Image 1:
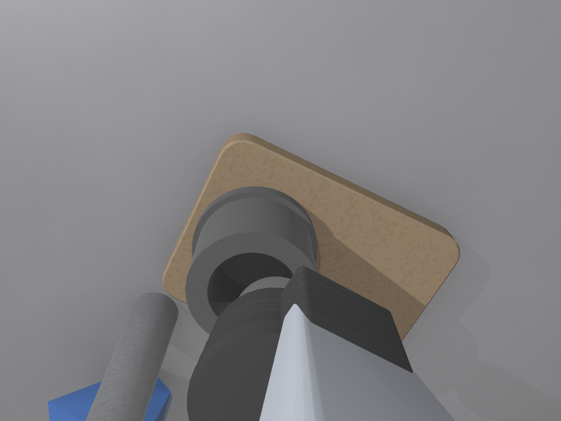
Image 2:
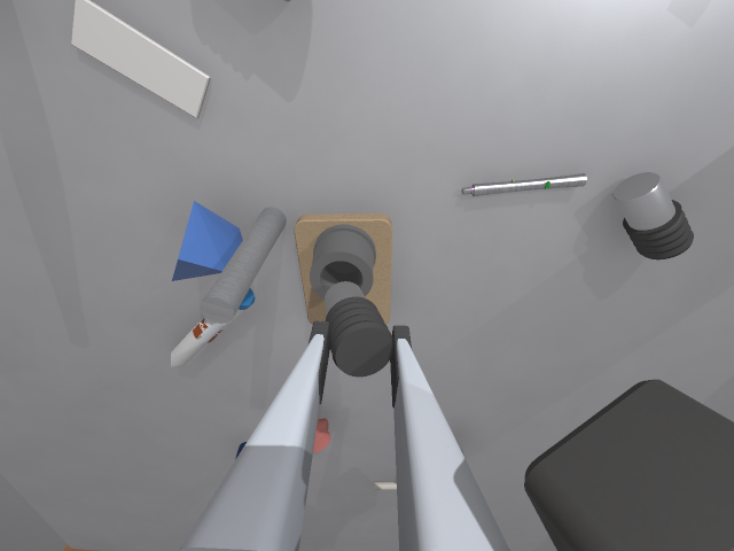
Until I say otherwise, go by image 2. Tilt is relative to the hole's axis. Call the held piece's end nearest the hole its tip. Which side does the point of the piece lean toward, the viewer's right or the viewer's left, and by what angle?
The viewer's left, 13.2°

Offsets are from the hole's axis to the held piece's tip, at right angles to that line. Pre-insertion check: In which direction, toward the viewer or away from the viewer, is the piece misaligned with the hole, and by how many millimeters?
Away from the viewer, 6.1 mm

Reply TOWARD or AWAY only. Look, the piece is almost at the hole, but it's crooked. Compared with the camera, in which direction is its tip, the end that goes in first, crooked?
AWAY

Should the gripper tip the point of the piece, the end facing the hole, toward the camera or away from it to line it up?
Toward the camera

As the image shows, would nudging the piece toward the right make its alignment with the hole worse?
Yes

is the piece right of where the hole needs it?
yes
